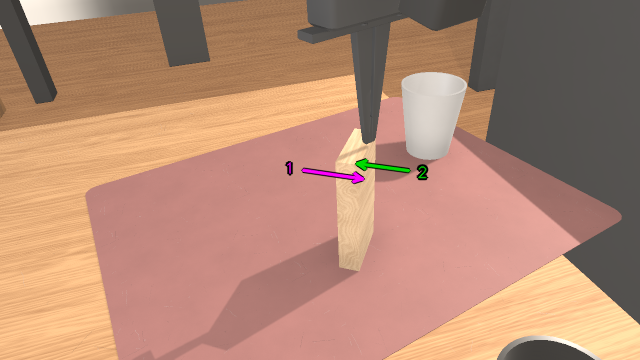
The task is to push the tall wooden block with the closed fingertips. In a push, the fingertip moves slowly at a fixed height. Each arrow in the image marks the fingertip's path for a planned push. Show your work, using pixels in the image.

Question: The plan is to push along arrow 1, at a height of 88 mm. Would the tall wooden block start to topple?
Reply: Center of mass: (356, 201)
Path: (303, 170) to (362, 178)
The push is 88 mm up, and the edge of the base is 10 mm past the center of mass.
Tipping takes table friction over about 0.1, and most tables have more.
Answer: Yes
